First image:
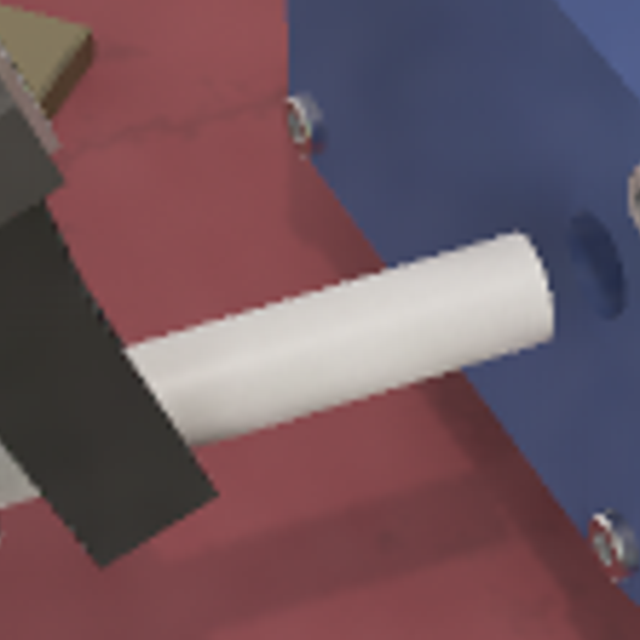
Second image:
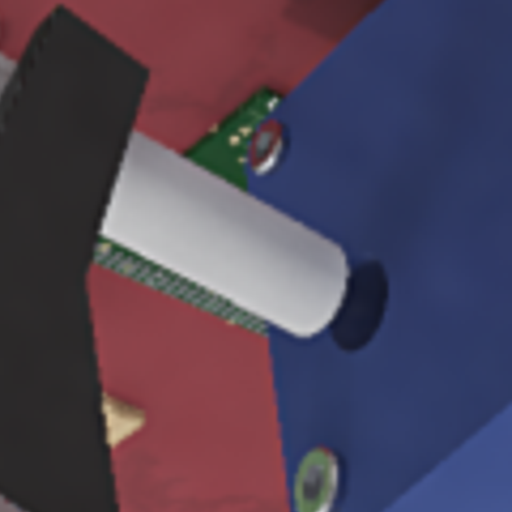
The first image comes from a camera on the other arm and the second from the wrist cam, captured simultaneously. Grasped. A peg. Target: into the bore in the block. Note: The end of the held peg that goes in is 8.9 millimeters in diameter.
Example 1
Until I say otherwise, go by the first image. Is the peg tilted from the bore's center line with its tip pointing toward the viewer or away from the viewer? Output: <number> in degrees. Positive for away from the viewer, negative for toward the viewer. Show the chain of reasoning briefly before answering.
If it were straight, the peg would be seen about 67° from end-on
It's seen about 73° from end-on
Its tail end leans 73 - 67 = 6° away from the viewer, so its tip points toward the viewer
Answer: -6
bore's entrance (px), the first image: (596, 265)
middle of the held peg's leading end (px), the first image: (531, 287)
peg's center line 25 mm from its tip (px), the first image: (232, 377)
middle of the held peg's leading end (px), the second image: (315, 287)
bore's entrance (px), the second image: (357, 302)
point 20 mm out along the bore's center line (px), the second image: (206, 248)
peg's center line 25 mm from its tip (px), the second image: (129, 187)
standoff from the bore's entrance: 6.0 mm
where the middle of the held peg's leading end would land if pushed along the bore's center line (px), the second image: (358, 302)
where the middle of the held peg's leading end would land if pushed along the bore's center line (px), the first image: (596, 264)
